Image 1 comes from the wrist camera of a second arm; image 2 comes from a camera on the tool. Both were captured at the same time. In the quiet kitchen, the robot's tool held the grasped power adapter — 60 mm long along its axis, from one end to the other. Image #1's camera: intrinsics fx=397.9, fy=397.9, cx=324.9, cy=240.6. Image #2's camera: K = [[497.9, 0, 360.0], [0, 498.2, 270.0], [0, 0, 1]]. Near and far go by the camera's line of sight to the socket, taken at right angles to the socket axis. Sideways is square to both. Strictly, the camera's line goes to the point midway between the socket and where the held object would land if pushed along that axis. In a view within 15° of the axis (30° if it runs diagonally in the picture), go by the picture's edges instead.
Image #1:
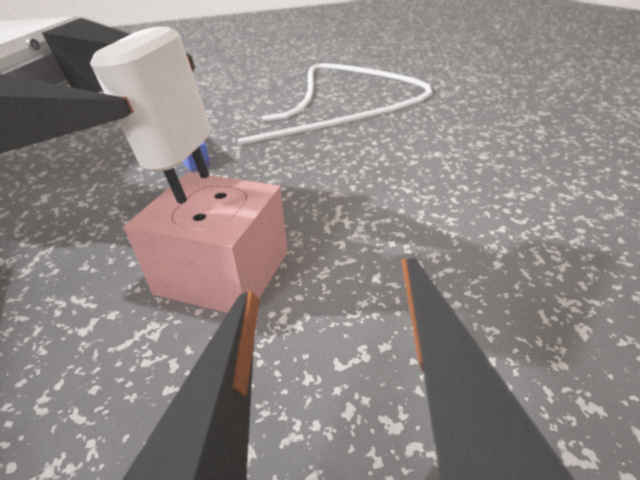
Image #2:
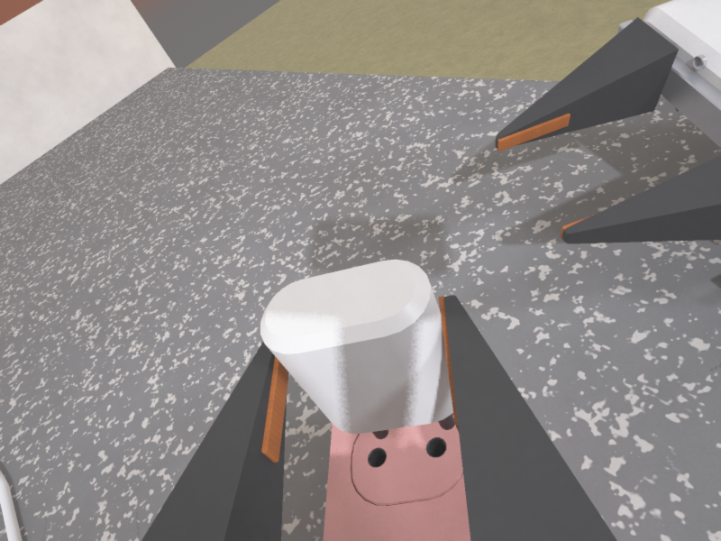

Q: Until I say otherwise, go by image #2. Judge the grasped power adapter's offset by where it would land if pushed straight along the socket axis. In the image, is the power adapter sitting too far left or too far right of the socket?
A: Right
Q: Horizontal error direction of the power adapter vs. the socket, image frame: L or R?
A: R
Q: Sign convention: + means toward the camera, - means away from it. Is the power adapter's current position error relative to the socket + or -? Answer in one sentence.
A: The error is +.
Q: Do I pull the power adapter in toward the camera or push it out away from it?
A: Push it out away from the camera, 4.2 mm.
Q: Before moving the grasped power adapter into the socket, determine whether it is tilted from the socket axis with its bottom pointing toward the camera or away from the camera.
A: away
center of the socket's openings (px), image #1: (210, 206)
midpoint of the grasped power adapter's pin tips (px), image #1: (194, 188)
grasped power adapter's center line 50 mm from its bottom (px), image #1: (147, 71)
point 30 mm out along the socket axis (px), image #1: (196, 147)
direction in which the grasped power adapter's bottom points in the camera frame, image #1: [0.12, 0.74, 0.66]
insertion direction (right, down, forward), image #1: [0.02, 0.78, 0.62]
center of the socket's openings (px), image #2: (406, 452)
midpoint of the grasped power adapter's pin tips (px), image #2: (414, 428)
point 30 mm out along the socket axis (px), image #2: (367, 402)
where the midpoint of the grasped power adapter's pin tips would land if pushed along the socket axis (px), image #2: (429, 450)
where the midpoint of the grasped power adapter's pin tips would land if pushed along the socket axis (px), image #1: (201, 214)
